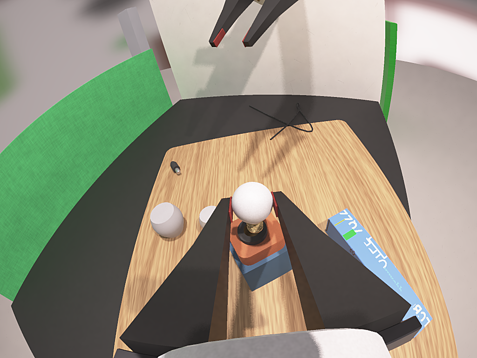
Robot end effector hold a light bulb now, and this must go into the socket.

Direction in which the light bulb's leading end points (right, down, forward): [0.12, 0.72, 0.68]

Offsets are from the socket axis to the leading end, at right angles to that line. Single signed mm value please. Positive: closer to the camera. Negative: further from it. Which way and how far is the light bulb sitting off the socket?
3.8

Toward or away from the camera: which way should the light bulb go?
Away from the camera

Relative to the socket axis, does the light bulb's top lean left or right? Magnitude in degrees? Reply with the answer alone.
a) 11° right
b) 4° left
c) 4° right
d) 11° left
c

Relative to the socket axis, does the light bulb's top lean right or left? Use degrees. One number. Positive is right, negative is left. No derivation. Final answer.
4
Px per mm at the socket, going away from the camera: 0.9
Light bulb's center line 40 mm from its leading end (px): (251, 195)
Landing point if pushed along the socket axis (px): (256, 231)
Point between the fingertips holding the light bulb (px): (251, 199)
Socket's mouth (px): (251, 229)
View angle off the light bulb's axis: 34°
